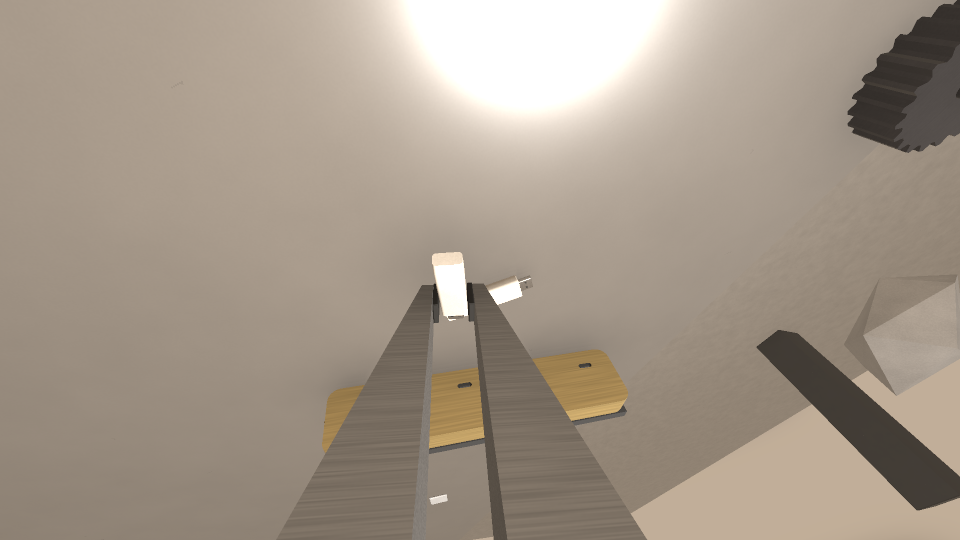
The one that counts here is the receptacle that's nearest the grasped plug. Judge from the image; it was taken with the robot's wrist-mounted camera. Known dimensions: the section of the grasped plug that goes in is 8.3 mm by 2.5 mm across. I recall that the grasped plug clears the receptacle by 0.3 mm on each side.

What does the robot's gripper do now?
Tilt the grasped plug's rear end 3.9° right and 14.2° away from the camera, pivoting on its leading end. Twist it 8.1° counterclockwise, as seen from its rear end. Shift the grasped plug 5 mm right and 1 mm toward the camera. Then push it straight in.
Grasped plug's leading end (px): (456, 317)
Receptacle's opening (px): (464, 385)
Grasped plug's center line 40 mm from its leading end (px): (449, 271)
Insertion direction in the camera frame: [-0.04, 0.76, 0.65]
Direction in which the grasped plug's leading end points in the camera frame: [0.02, 0.57, 0.82]
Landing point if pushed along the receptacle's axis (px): (455, 383)
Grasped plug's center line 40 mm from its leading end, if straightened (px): (456, 254)
